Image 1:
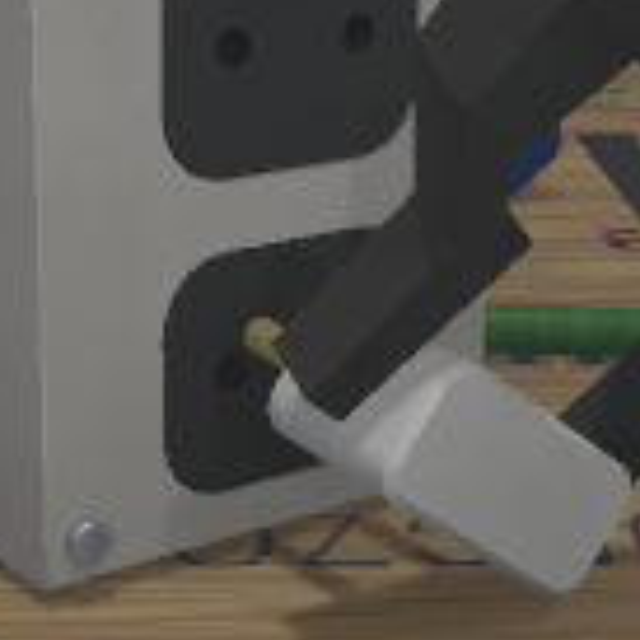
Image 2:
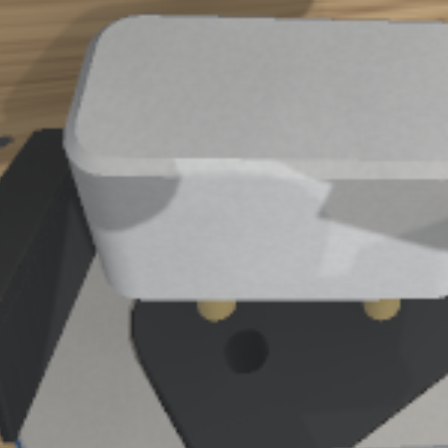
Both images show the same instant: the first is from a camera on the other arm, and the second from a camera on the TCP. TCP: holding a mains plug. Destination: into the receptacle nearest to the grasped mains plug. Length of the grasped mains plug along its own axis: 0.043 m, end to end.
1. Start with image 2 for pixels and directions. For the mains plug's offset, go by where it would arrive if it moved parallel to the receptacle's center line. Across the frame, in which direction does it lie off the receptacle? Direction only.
left
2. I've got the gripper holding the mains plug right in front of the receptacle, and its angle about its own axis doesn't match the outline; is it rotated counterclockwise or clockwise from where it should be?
It's rotated 36° clockwise from where it should be.
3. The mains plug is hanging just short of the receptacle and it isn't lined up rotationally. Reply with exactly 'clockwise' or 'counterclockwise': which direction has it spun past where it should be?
clockwise
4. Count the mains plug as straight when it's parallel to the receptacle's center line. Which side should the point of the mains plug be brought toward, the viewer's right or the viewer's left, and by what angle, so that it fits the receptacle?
The viewer's right, 2°
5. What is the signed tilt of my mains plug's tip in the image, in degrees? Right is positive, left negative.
-2°
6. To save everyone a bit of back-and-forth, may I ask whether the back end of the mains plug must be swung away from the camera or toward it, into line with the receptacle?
Toward
